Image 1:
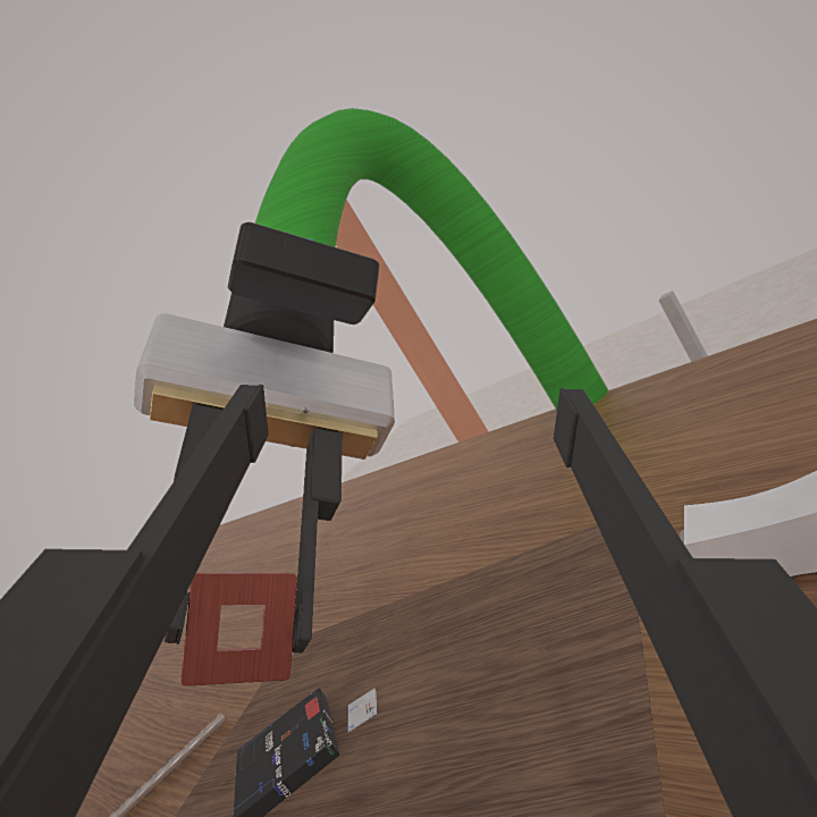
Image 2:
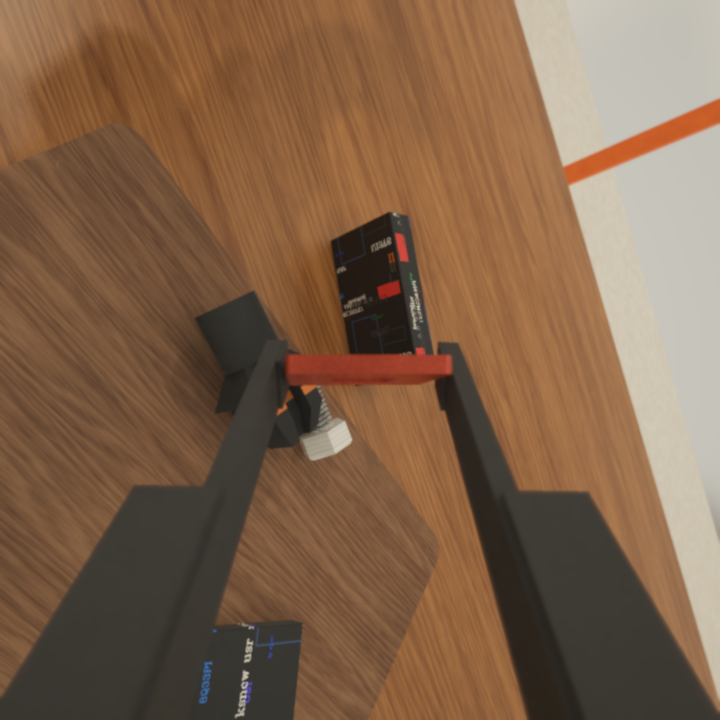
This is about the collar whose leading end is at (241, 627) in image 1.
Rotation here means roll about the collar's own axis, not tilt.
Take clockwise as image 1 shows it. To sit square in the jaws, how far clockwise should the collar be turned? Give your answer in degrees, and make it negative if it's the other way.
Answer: 6
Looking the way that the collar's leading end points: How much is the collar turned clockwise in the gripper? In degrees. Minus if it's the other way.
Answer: 6
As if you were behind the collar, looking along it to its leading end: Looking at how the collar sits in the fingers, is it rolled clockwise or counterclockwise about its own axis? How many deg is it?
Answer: 6° clockwise
